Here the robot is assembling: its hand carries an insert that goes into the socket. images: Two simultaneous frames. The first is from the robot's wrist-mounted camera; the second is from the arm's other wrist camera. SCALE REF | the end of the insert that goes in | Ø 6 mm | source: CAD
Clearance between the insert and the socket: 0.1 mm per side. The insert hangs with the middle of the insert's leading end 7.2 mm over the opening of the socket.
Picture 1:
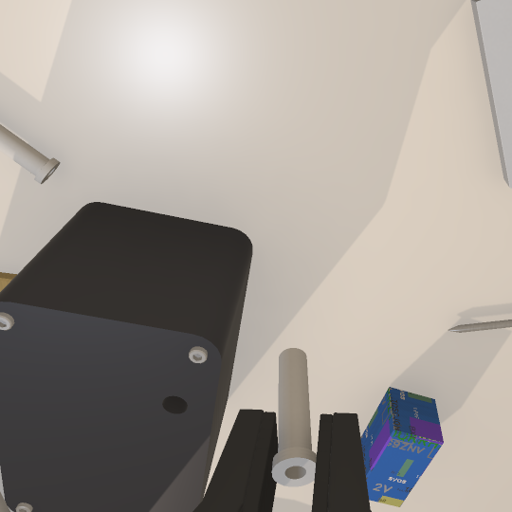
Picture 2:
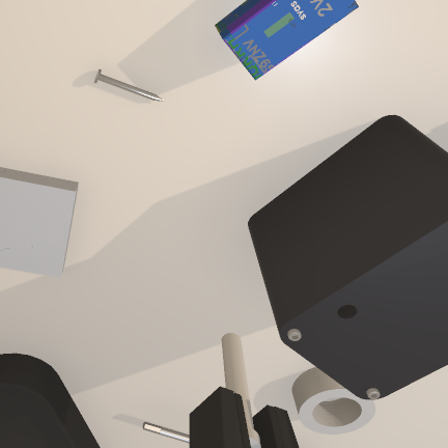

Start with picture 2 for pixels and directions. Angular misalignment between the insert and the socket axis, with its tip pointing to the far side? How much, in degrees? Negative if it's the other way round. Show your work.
If it were straight, the insert would be seen about 57° from end-on
It's seen about 52° from end-on
Its rear end leans 57 - 52 = 5° to the near side, so its tip points to the far side
=> 5
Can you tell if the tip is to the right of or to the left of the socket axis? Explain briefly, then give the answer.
Tip at (231, 340), socket at (347, 311)
Gap along the axis ≈ 7.2 mm
Pushed straight in, it lands at (227, 317)
Its miss has a component of 116.2 px left
Scale that way ≈ 3.15 px/mm
Offset = 116.2 / 3.15 = 36.9 mm
=> left
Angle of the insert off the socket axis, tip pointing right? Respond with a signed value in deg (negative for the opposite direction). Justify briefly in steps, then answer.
Tip at (231, 340)
10 mm back along its center line: (235, 374)
If it were straight, that would be at (237, 376)
The difference has a component of 1.2 px left
At about 3.52 px/mm, that's 1.2 / 3.52 = 0.3 mm
Its rear end leans asin(0.3 / 10) = 2° that way, so its tip points right
=> 2
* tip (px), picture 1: (292, 358)
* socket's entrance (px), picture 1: (174, 405)
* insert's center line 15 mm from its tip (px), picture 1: (294, 416)
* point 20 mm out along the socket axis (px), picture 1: (148, 478)
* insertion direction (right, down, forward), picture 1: [0.02, -0.48, 0.88]
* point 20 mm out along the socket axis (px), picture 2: (381, 382)
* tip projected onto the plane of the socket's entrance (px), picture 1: (295, 335)
